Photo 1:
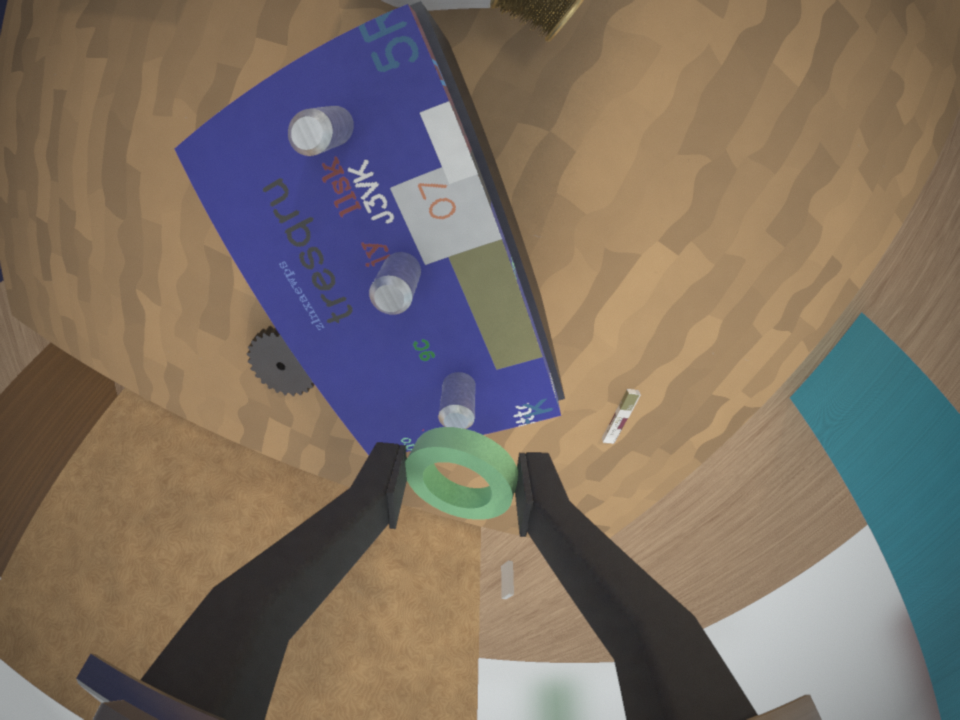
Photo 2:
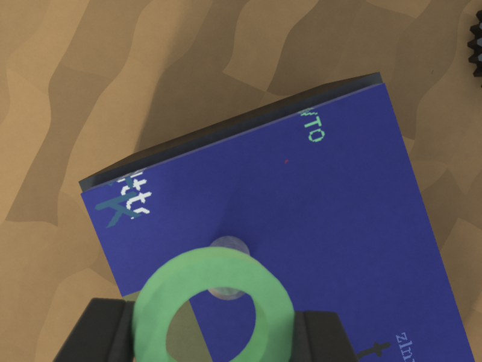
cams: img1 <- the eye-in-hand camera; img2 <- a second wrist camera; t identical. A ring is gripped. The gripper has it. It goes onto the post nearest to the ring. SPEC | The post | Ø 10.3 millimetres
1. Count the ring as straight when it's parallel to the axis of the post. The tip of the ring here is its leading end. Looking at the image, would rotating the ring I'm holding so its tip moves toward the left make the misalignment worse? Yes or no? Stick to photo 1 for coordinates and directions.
No
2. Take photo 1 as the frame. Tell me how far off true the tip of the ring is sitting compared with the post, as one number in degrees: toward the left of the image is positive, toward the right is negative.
-15°
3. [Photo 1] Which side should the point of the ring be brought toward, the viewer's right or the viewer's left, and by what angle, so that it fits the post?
The viewer's left, 15°
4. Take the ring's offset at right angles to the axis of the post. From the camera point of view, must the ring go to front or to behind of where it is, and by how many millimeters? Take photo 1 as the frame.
To behind, 2 mm
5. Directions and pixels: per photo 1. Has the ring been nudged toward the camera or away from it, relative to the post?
Toward it
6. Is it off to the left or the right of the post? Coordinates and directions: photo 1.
right
